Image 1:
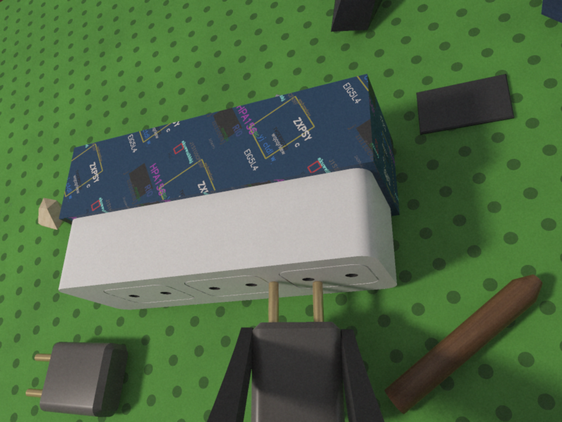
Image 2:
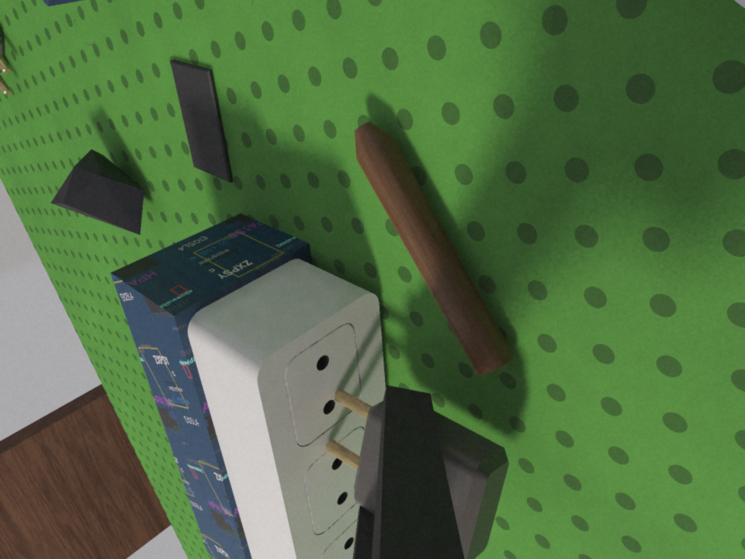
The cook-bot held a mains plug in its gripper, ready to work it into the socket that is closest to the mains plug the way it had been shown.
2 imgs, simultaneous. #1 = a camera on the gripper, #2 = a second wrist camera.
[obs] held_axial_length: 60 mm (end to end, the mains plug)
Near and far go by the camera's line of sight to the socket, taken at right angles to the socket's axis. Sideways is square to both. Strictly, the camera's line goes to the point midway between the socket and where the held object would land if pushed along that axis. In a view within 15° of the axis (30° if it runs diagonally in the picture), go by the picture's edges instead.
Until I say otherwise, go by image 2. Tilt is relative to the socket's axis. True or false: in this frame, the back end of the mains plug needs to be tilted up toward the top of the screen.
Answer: False

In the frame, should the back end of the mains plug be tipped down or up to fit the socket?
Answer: down

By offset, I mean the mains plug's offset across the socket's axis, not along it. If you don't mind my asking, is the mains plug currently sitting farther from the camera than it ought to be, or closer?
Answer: farther

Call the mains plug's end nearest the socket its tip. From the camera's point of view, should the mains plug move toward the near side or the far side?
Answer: Toward the near side.

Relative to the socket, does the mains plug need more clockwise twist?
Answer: No.

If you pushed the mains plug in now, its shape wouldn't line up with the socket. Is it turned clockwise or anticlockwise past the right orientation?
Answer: It's turned clockwise past it.

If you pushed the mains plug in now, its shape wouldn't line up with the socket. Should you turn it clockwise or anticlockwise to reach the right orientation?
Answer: Turn it anticlockwise.

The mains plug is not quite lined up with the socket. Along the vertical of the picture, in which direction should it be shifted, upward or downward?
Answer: Upward
